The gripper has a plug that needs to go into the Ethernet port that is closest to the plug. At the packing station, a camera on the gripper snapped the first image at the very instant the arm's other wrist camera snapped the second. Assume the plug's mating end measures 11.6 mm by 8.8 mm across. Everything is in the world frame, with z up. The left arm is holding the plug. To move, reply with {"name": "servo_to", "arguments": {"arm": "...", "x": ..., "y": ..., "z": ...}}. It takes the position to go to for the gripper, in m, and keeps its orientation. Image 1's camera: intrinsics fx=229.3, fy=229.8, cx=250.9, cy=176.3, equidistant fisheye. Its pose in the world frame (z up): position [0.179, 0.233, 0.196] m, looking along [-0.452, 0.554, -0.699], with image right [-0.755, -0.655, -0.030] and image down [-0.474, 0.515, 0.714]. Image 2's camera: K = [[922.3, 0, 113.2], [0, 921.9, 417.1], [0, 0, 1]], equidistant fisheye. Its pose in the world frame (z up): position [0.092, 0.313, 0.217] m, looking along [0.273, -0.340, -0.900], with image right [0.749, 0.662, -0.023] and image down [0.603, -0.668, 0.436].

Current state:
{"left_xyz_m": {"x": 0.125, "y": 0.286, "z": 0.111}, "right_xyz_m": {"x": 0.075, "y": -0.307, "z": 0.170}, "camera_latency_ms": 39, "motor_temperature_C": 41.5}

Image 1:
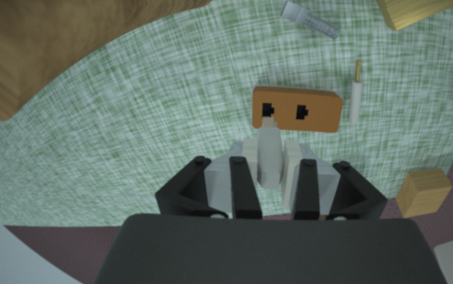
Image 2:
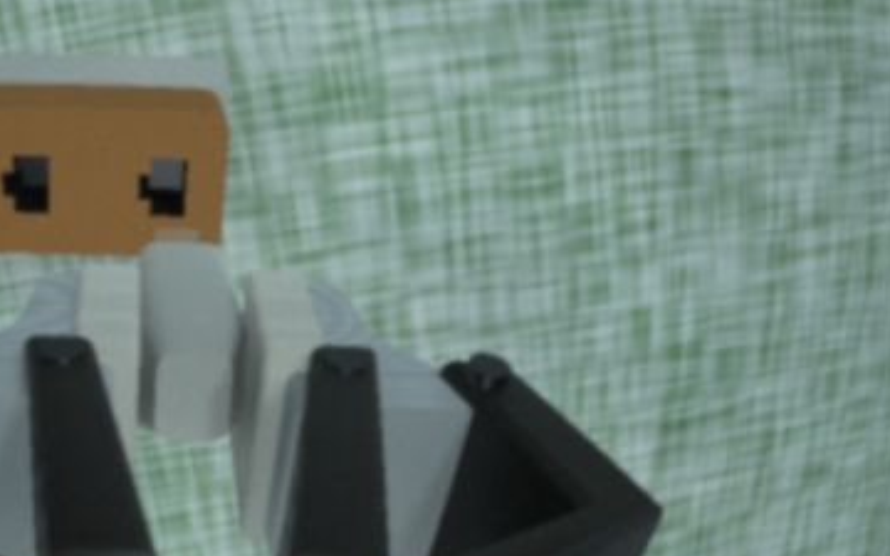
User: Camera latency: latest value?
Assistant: 39 ms

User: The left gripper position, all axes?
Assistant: {"x": 0.125, "y": 0.286, "z": 0.111}
